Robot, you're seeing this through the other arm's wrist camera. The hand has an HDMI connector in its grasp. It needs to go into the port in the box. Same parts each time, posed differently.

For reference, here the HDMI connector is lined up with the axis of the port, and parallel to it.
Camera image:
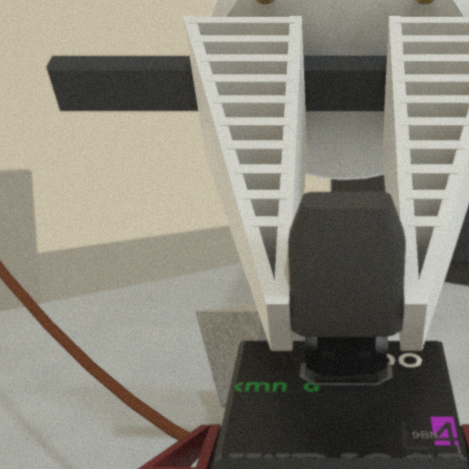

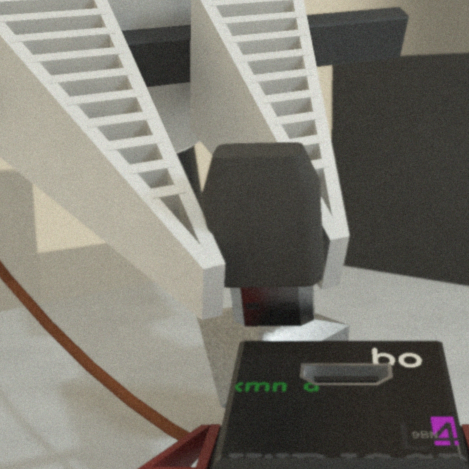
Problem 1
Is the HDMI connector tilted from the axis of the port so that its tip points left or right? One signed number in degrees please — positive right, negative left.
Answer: 2

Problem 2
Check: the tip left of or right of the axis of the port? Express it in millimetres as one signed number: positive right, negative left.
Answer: -12

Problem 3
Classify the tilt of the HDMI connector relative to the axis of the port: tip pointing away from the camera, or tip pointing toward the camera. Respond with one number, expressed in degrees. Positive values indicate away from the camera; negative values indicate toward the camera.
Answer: 0
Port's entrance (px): (346, 374)
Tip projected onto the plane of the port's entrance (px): (276, 356)

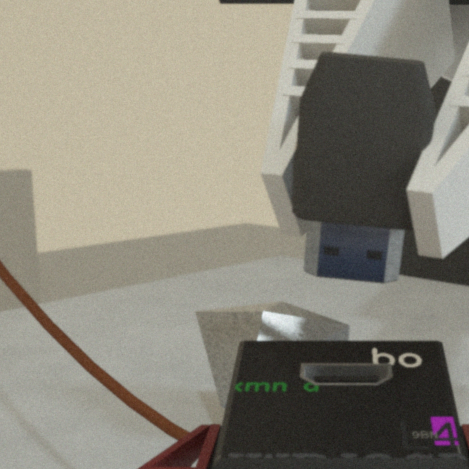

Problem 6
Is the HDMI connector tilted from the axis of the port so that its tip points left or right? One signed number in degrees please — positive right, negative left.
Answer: -5

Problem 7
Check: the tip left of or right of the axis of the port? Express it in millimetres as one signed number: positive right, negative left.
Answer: 1

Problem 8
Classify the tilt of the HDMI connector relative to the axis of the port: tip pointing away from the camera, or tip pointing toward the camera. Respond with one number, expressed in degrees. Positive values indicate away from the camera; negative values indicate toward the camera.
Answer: -7
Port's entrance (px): (346, 374)
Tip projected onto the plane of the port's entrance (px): (349, 406)

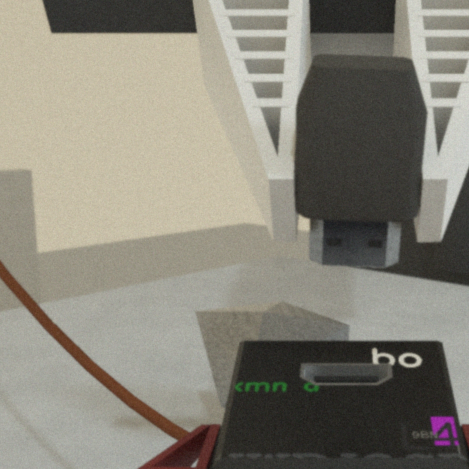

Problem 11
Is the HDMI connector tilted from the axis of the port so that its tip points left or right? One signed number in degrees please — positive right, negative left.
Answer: -2

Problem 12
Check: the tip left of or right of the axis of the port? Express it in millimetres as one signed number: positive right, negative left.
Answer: 1

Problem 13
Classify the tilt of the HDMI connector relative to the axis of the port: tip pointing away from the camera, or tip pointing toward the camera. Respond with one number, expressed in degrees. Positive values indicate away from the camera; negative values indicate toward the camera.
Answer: 2
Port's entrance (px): (346, 374)
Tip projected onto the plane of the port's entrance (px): (352, 378)

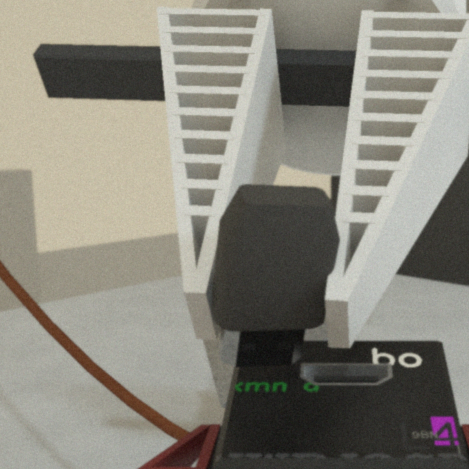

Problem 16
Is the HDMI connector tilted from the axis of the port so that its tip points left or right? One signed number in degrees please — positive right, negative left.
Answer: -10

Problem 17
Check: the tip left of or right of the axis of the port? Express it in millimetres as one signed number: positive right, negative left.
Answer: -15

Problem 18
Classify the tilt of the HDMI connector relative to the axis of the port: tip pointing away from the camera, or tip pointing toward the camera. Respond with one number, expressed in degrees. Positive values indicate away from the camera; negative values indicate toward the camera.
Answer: 2
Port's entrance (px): (346, 374)
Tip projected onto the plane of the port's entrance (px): (261, 372)

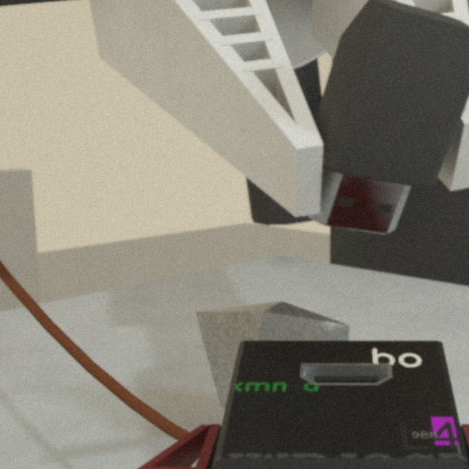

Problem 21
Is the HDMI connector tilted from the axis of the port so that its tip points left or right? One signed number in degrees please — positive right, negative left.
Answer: -17

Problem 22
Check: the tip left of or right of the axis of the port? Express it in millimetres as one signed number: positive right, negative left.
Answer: 1

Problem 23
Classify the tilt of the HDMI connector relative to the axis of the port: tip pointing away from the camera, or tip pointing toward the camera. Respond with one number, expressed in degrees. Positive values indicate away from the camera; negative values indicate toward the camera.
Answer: -1
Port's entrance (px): (346, 374)
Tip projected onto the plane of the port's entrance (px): (350, 393)

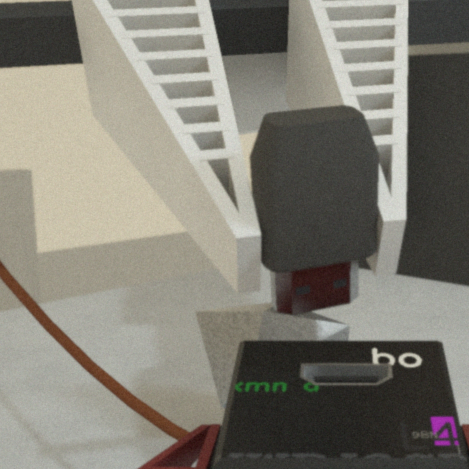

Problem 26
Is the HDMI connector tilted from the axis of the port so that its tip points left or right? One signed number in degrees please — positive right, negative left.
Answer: 0

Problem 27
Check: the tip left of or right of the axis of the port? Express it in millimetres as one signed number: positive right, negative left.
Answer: -5

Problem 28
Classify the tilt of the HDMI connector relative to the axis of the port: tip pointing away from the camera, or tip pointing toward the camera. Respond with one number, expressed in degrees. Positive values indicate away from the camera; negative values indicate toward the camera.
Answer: 0
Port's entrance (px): (346, 374)
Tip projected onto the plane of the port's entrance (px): (318, 379)

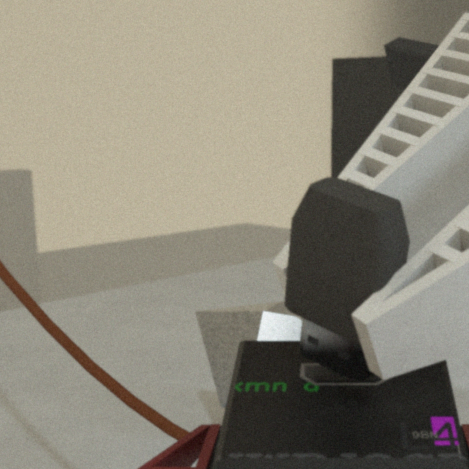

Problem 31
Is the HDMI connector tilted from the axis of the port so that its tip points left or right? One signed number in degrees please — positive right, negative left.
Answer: -6

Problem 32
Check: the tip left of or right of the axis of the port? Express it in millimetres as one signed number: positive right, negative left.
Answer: -2

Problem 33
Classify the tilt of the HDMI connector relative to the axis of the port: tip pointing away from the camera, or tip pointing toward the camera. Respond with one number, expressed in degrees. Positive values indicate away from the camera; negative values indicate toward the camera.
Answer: 0
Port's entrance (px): (346, 374)
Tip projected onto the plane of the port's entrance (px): (333, 377)
